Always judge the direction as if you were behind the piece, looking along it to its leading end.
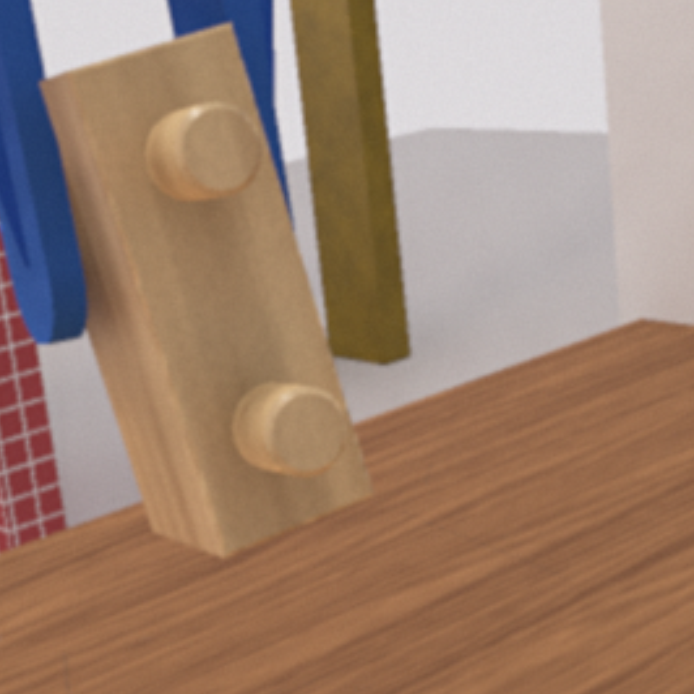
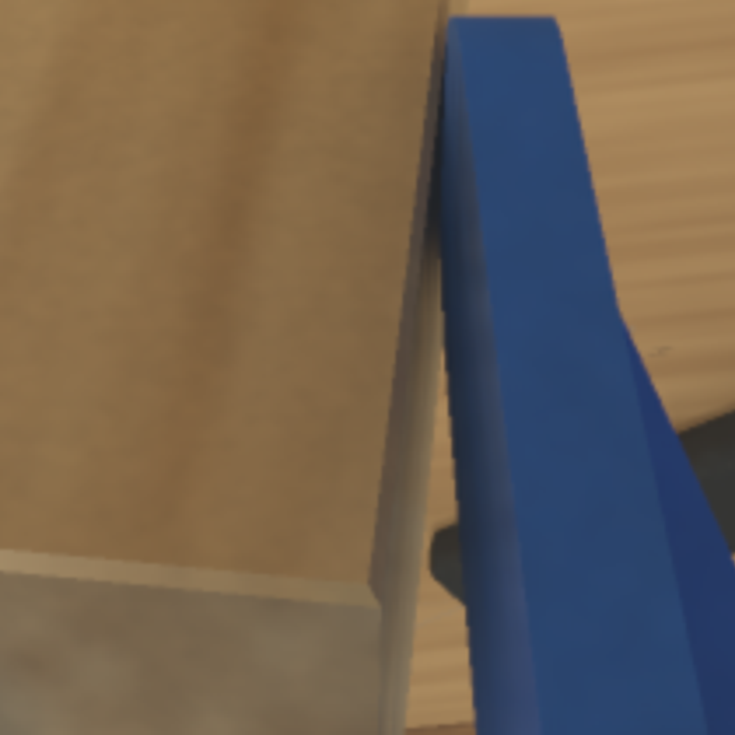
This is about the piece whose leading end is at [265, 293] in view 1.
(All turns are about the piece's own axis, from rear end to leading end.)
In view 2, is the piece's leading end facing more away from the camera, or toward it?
away

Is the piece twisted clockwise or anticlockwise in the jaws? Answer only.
clockwise
